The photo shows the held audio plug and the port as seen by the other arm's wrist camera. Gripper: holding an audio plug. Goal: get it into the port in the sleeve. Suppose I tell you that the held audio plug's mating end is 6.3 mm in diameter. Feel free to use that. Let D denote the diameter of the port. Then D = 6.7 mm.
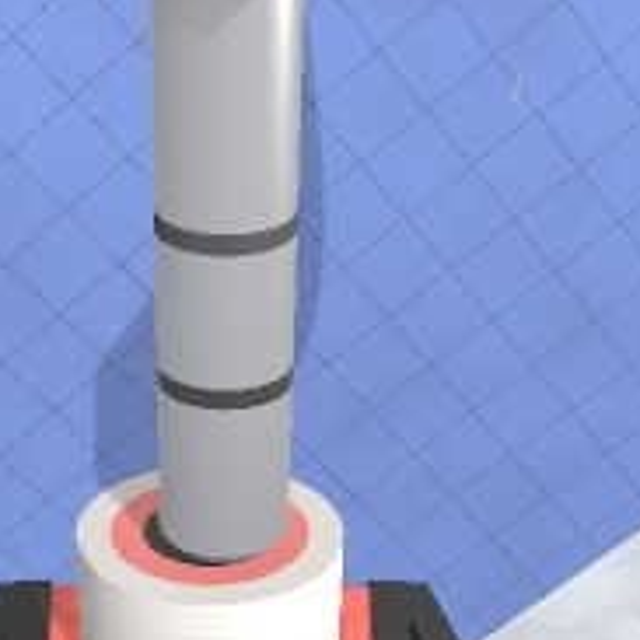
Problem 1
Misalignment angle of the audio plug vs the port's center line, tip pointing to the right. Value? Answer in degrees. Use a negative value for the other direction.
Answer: 0

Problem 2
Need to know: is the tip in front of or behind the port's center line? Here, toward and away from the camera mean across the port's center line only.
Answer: In front

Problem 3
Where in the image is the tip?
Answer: (224, 539)

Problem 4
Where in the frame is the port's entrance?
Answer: (209, 530)

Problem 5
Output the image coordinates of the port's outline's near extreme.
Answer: (209, 567)

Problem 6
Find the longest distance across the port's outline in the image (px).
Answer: 133 px

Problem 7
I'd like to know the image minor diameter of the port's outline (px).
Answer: 70 px

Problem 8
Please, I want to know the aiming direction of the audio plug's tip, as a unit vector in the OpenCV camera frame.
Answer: [0.00, 0.84, 0.55]

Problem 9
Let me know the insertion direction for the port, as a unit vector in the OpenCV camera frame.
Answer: [0.00, 0.85, 0.53]

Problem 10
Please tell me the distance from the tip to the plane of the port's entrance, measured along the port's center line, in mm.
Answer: 0.2 mm

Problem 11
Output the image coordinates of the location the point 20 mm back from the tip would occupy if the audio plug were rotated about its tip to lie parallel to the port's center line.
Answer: (226, 149)

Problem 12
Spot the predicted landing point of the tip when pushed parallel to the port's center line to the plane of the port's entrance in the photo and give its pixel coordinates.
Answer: (224, 542)

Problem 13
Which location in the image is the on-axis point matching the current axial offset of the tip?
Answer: (209, 527)
